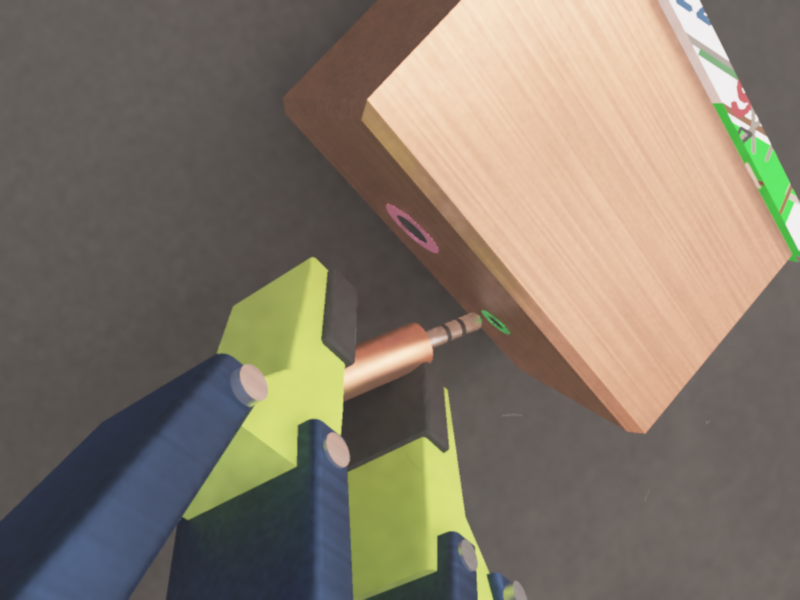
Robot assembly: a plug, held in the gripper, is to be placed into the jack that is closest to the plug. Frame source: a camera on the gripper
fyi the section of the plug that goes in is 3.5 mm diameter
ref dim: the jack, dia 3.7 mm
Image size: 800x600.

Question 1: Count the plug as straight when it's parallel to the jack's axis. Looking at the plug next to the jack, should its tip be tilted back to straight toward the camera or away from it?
Its tip should be tilted back toward the camera.
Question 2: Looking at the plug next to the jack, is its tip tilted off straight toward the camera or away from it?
Its tip is tilted off away from the camera.
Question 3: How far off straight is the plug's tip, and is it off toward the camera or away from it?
26°, away from the camera
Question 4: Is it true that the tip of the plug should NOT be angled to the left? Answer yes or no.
no
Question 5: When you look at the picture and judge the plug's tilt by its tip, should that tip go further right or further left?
The tip should go further left.
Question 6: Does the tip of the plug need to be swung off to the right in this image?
No.
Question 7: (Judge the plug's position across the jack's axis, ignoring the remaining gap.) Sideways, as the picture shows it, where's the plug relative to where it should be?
Too far left
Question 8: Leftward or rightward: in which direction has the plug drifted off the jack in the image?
Leftward
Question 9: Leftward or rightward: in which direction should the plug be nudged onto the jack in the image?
Rightward
